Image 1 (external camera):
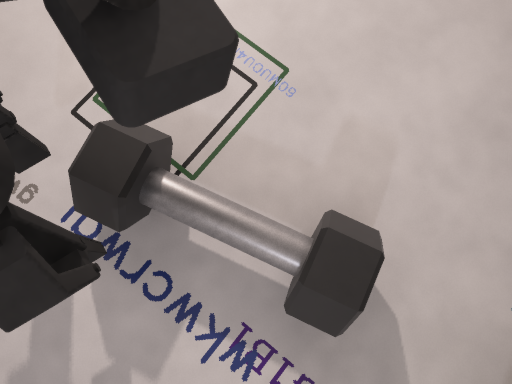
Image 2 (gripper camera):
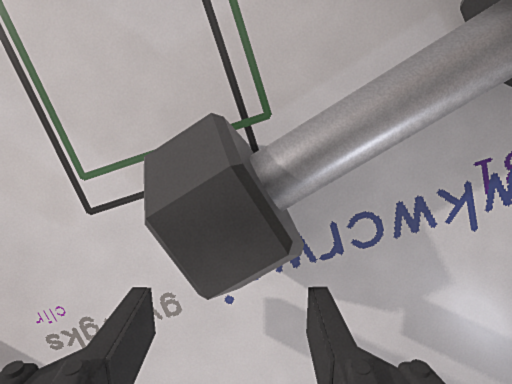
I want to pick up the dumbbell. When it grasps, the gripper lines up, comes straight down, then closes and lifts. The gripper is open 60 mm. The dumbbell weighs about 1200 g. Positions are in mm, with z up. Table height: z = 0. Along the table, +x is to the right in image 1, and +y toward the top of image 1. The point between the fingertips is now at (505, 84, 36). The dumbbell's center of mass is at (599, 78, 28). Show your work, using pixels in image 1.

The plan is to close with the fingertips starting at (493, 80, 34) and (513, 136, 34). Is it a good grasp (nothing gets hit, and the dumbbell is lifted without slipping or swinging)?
Open fingertips: (39, 215) and (82, 122)
Their height above the table: 34 mm
Way in: clear.
Between the pads: nothing. They close 3 mm to the side of it.
Answer: No.
